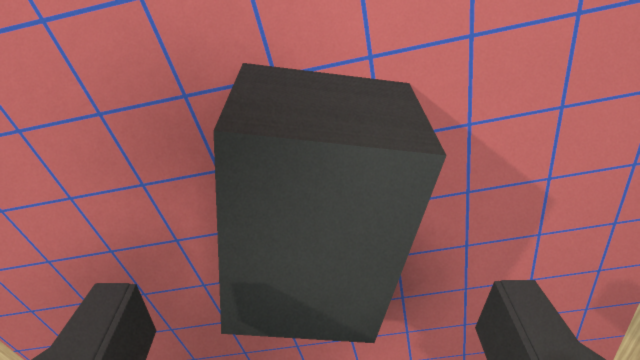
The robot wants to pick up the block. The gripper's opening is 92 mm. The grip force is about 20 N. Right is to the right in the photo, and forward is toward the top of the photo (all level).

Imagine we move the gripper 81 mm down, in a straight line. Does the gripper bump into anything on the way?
Yes.

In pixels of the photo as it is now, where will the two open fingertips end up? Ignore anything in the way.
(211, 150) and (419, 150)
